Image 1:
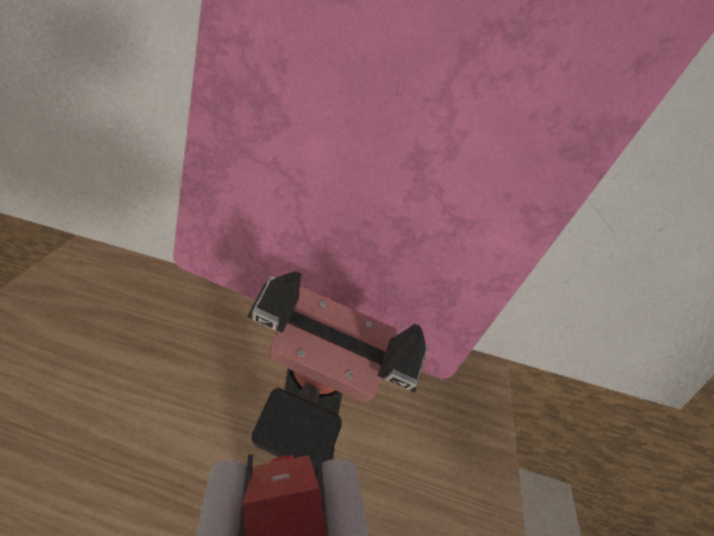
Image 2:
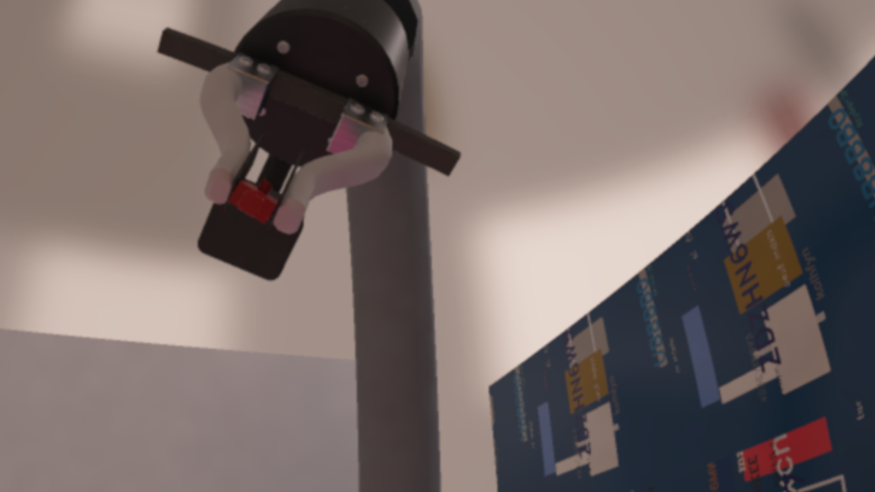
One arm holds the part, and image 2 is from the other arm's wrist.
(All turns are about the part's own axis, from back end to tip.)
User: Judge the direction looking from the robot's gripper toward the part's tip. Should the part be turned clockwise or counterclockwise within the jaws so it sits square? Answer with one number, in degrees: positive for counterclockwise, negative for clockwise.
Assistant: -9.4
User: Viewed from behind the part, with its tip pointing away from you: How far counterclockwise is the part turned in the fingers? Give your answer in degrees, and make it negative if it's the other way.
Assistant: 9.4
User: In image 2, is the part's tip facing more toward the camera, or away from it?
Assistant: toward
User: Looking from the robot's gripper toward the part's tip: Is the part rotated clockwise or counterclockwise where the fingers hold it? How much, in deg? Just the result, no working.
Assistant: counterclockwise, 9.4°
